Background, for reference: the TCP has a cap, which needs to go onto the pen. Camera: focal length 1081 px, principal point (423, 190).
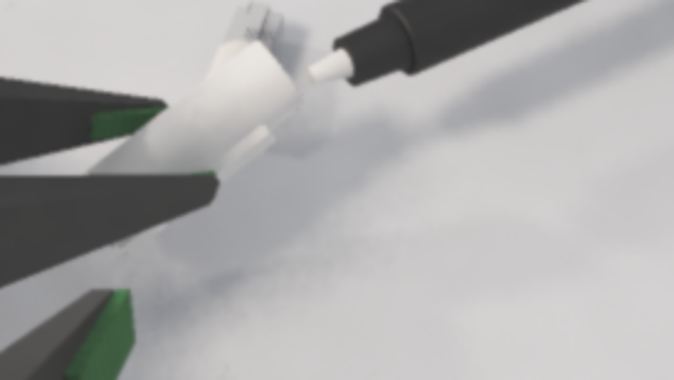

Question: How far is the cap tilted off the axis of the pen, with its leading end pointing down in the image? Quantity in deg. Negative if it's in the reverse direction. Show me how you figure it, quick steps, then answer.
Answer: Leading end at (281, 71)
30 mm back along its center line: (163, 162)
If it were straight, that would be at (144, 128)
The difference has a component of 39.7 px down in the image
At about 5.12 px/mm, that's 39.7 / 5.12 = 7.8 mm
Its rear end leans asin(7.8 / 30) = 15° that way, so its leading end points up in the image
Final answer: -15

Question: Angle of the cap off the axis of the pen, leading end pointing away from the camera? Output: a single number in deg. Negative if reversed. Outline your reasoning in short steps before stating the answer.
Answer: If it were straight, the cap would be seen about 73° from end-on
It's seen about 86° from end-on
Its rear end leans 86 - 73 = 13° away from the camera, so its leading end points toward the camera
Final answer: -13

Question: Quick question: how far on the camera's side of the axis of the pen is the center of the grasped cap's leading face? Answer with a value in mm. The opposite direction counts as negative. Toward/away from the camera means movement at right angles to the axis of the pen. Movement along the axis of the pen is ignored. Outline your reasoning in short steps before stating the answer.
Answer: Leading end at (281, 71), pen at (310, 77)
Gap along the axis ≈ 4.3 mm
Pushed straight on, it lands at (300, 64)
Its miss has a component of 4.5 px away from the camera
Scale that way ≈ 1.57 px/mm
Offset = 4.5 / 1.57 = 2.9 mm
Final answer: -2.9
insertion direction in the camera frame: [0.84, -0.40, 0.37]
